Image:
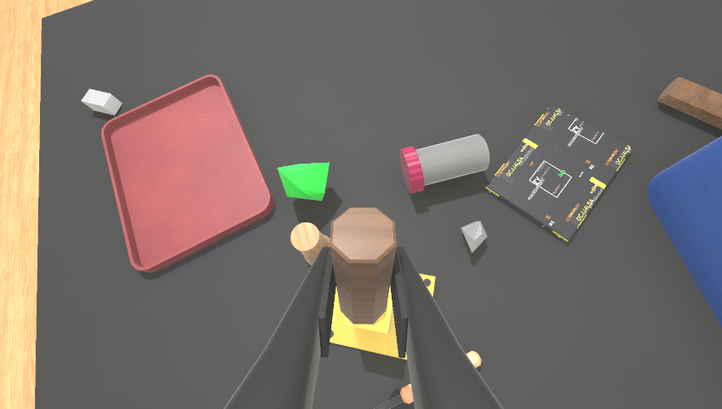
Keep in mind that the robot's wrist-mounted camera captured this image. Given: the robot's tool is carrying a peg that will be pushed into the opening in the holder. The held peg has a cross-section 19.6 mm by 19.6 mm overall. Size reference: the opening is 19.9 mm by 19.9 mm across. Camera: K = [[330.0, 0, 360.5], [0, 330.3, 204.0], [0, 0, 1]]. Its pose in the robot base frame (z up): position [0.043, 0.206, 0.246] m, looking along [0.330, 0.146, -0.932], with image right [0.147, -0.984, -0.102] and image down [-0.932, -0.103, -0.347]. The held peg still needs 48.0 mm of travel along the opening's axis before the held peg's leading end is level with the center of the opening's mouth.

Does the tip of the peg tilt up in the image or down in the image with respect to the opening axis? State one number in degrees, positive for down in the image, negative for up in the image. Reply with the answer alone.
16.2

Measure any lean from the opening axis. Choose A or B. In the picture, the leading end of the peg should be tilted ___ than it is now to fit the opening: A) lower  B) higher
B

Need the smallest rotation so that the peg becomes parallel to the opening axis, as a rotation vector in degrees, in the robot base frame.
[-3, -17, 0]

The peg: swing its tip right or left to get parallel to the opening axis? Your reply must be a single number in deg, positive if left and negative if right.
-5.3

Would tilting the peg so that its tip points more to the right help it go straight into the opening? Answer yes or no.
yes

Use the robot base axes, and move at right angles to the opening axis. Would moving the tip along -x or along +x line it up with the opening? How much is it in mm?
1.1 mm +x

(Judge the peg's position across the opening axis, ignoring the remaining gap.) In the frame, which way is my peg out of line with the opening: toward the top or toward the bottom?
bottom

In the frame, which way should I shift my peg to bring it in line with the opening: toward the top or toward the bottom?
top

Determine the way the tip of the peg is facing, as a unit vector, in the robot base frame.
[-0.29, 0.05, -0.96]

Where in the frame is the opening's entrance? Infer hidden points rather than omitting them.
(369, 305)

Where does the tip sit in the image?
(363, 302)

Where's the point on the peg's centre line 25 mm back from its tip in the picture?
(363, 278)

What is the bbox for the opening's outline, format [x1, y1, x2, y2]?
[352, 287, 387, 324]

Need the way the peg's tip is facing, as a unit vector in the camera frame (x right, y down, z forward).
[0.01, 0.60, 0.80]

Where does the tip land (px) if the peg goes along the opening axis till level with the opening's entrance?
(371, 308)

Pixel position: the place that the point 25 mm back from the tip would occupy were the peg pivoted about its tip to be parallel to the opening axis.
(356, 297)
